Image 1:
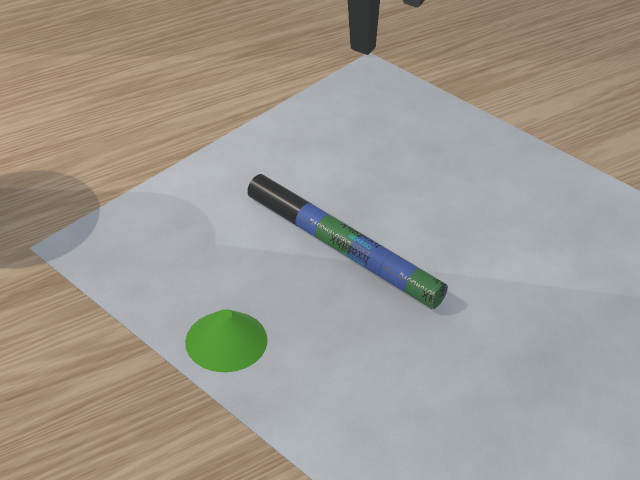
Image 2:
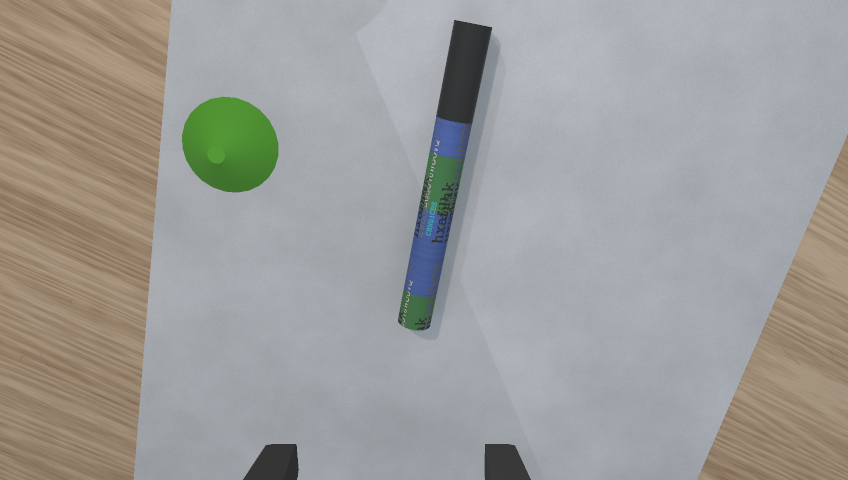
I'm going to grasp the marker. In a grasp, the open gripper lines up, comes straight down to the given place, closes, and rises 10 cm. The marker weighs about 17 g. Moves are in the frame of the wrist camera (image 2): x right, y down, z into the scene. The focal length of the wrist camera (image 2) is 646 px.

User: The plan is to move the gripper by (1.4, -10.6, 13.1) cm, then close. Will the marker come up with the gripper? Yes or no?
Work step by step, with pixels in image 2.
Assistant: Open fingertips: (388, 113) and (489, 112)
Their height above the table: 0.5 cm
Way in: clear.
The fingers overlap it by 1.1 cm from their tips.
Width at the pads: 1.6 cm
Once gripped, the pads press on it head-on.
Weight: about 17 g
Center of mass: (441, 184), 3.1 cm horizontally from the middle of where it's gripped
The pads can hold that.
Answer: Yes

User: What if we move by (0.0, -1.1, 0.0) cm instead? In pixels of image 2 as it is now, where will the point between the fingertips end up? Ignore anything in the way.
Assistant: (390, 408)

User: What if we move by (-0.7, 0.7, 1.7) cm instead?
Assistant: (367, 462)
